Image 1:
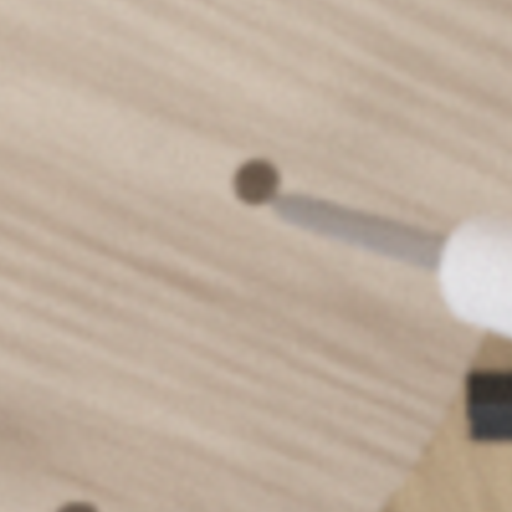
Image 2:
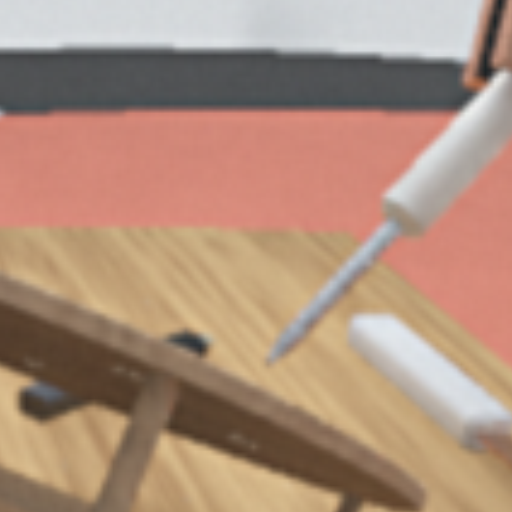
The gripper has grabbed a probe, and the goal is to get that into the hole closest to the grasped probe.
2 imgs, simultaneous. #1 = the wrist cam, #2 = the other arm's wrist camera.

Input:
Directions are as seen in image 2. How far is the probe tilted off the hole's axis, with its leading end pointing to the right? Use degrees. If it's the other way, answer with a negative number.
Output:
-20

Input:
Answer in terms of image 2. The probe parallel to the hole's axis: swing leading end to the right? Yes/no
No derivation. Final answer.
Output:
yes

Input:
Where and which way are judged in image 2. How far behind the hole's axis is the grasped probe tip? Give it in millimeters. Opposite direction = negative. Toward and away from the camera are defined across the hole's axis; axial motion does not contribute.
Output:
+0.8

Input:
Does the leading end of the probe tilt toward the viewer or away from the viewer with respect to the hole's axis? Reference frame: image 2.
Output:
toward

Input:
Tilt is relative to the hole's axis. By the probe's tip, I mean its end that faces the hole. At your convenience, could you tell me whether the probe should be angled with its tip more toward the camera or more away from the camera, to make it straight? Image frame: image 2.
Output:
Away

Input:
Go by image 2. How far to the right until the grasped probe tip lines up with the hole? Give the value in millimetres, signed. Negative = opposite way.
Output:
+0.9
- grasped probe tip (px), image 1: (266, 200)
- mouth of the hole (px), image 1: (256, 182)
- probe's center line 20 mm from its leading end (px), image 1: (360, 229)
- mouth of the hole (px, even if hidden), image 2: (247, 422)
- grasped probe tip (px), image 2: (265, 365)
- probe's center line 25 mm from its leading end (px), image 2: (349, 274)
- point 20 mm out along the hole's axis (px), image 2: (287, 326)
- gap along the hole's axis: 11.5 mm
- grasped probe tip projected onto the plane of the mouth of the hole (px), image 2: (243, 421)
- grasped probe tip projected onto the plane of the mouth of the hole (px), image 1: (250, 175)

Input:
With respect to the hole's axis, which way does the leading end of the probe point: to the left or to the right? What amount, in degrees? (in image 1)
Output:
21° left

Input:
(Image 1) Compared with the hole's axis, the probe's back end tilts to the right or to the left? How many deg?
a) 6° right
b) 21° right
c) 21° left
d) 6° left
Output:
b

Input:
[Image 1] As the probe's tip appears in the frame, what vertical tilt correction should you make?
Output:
Tip tilted up

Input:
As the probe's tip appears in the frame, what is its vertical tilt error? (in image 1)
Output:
Tip tilted down
